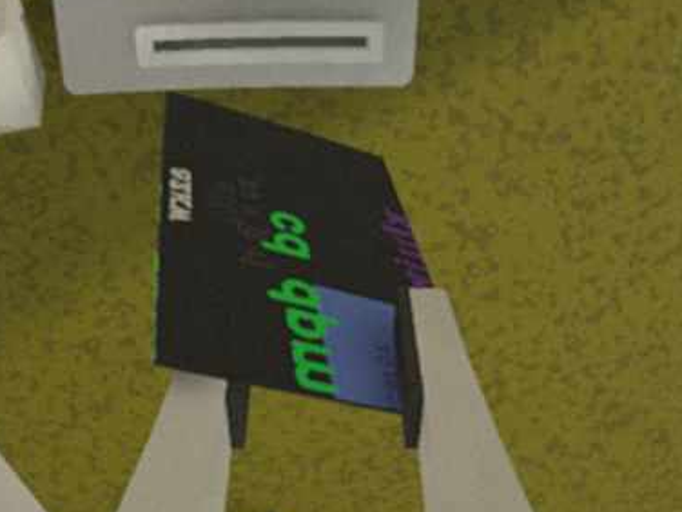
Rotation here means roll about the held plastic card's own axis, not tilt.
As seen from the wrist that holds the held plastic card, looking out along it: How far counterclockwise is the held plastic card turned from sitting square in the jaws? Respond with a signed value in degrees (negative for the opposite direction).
-24
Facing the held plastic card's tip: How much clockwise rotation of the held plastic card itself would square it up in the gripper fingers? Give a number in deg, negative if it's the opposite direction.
24
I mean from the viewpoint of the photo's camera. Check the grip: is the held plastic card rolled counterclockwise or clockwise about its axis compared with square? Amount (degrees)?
Clockwise, 24°
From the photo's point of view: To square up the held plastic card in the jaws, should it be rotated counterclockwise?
Yes
